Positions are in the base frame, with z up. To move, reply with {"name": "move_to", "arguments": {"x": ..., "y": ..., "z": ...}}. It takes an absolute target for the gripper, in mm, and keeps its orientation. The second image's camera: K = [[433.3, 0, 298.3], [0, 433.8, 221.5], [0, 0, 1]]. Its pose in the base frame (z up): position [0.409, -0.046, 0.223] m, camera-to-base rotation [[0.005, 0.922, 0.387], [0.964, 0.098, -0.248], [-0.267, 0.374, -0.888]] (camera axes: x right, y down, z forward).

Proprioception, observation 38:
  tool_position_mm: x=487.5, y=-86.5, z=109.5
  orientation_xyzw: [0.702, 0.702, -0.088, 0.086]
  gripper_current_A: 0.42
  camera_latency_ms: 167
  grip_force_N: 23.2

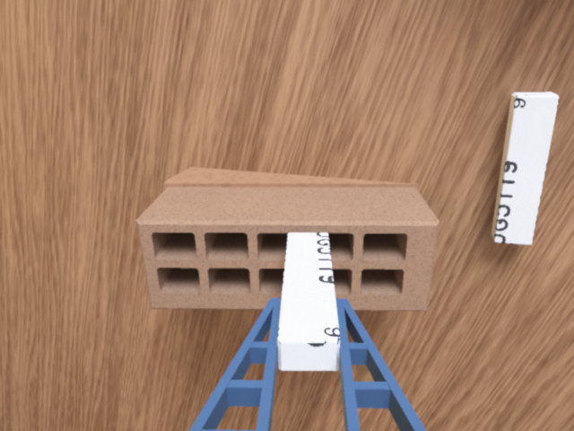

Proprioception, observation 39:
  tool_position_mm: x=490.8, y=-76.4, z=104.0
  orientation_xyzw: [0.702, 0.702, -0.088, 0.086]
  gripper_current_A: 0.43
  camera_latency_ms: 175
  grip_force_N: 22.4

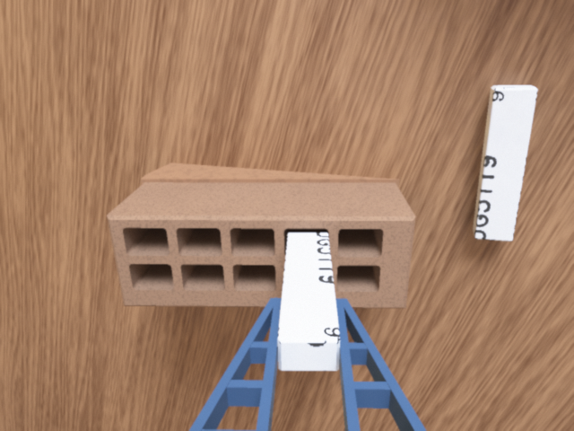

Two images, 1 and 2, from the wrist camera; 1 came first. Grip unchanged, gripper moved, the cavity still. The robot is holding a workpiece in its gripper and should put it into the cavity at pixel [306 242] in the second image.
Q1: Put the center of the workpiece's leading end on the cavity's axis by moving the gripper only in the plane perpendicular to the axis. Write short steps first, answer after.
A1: Now at x=490.8, y=-76.4, z=104.0
Move by x=-0.6, y=-0.7, z=0.2
x: 490.8 - 0.6 = 490.2
y: -76.4 - 0.7 = -77.1
z: 104.0 + 0.2 = 104.2
Final answer: {"name": "move_to", "arguments": {"x": 490.2, "y": -77.1, "z": 104.2}}
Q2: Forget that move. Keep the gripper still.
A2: {"name": "move_to", "arguments": {"x": 490.8, "y": -76.4, "z": 104.0}}
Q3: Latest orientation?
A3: [0.702, 0.702, -0.088, 0.086]
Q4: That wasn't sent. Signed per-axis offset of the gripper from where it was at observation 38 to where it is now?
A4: x=3.3, y=10.1, z=-5.5
